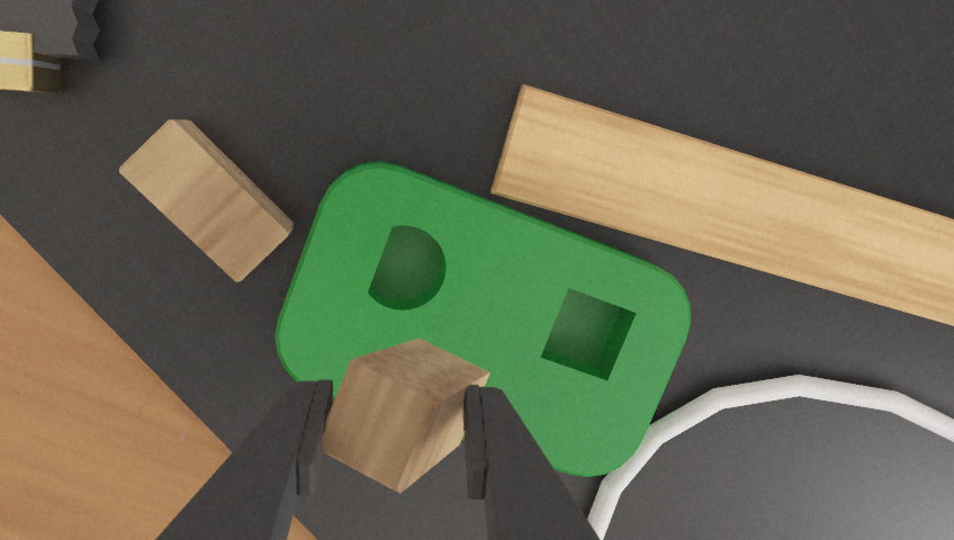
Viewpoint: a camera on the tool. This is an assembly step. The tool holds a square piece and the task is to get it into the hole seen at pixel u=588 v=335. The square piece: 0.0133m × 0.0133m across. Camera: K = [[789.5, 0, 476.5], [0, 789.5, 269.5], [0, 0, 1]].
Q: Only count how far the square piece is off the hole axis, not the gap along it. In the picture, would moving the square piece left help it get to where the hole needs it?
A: No
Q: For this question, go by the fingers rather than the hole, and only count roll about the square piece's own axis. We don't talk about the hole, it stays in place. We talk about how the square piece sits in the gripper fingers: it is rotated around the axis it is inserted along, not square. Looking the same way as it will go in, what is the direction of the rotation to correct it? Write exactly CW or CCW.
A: CCW
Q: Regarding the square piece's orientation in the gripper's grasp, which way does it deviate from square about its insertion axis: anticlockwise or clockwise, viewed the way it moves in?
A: Clockwise
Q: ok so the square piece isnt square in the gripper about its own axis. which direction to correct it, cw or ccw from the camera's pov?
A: ccw
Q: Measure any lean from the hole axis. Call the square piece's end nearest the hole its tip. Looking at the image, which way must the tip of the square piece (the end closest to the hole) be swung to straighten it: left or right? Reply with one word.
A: left
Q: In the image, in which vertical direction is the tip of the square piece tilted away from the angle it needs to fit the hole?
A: Down
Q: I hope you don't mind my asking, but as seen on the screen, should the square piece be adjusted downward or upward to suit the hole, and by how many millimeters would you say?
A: Upward, 1.9 mm
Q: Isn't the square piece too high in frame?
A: No
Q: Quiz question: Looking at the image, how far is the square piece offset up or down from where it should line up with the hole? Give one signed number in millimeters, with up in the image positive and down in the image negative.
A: -1.9 mm
